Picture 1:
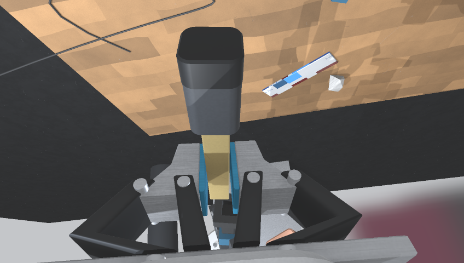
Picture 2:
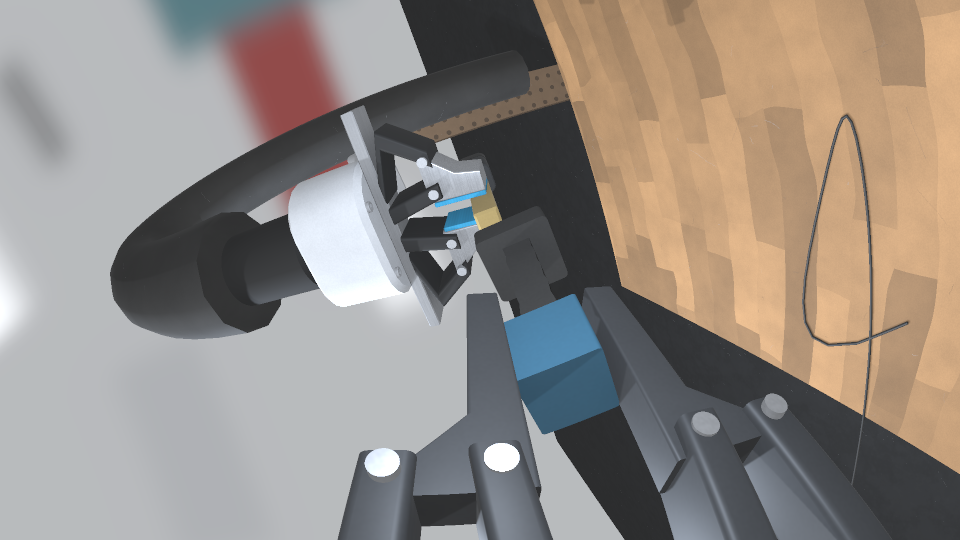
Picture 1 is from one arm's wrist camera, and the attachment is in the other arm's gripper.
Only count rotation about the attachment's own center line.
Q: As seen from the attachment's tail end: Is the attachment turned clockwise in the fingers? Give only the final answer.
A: No
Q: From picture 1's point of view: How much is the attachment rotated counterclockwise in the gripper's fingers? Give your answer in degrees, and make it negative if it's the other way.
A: -24
